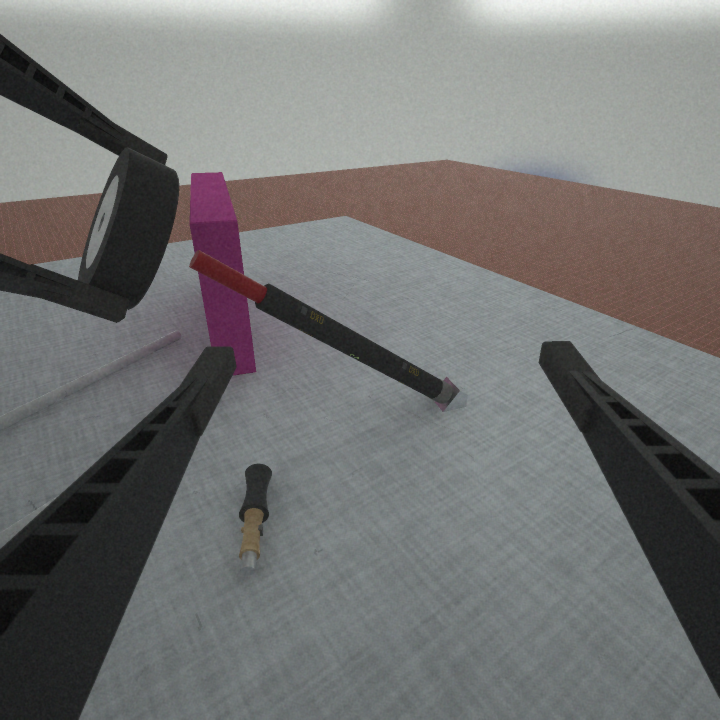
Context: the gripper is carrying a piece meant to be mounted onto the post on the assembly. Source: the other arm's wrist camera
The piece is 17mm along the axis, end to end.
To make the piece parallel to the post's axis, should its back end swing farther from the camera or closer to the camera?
Farther
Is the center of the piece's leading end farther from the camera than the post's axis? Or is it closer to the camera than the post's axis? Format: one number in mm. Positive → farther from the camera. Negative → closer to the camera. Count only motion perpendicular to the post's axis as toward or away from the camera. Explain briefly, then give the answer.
Leading end at [150, 240], post at [194, 258]
Gap along the axis ≈ 12.1 mm
Pushed straight on, it lands at [180, 256]
Its miss has a component of 13.2 px farther from the camera
Scale that way ≈ 0.49 px/mm
Offset = 13.2 / 0.49 = 26.9 mm
=> 26.9
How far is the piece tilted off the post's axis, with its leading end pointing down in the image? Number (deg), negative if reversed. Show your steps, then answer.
Leading end at [150, 240]
10 mm back along its center line: [122, 230]
If it were straight, that would be at [124, 226]
The difference has a component of 3.8 px down in the image
At about 2.67 px/mm, that's 3.8 / 2.67 = 1.4 mm
Its back end leans asin(1.4 / 10) = 8° that way, so its leading end points up in the image
=> -8
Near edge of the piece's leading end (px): [166, 248]
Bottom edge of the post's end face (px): [189, 267]
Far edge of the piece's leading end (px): [137, 234]
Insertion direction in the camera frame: [0.74, 0.39, 0.55]
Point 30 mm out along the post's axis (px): [105, 210]
